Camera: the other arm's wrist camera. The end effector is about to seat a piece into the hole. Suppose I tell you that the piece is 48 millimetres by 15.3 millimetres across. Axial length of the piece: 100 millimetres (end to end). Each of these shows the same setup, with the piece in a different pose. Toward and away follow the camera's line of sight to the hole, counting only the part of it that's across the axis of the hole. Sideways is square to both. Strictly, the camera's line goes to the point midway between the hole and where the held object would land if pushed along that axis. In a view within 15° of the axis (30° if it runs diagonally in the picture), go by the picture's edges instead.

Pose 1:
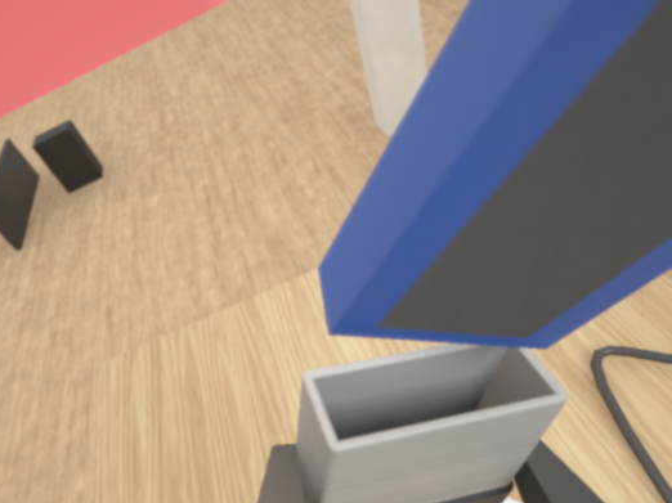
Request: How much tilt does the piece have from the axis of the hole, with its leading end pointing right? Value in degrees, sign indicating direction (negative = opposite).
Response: -19
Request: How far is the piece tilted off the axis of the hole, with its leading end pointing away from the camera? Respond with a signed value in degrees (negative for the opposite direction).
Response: 6
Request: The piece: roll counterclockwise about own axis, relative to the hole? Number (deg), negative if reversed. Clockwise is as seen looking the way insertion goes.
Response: -8
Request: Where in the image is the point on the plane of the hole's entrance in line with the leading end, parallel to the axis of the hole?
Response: (416, 357)

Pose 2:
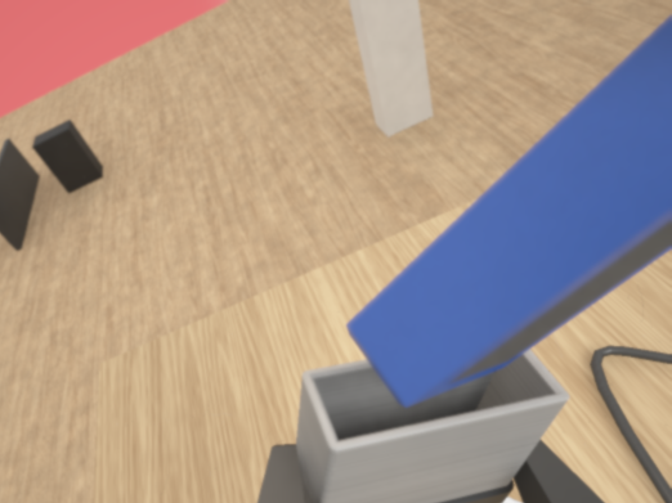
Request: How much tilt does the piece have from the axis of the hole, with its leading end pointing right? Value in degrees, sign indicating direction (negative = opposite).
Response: -28
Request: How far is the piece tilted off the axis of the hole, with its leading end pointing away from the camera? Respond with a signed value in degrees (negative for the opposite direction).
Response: -21
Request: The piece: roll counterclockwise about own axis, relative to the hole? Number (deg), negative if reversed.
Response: 22
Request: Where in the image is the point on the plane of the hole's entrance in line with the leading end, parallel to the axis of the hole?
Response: (416, 398)
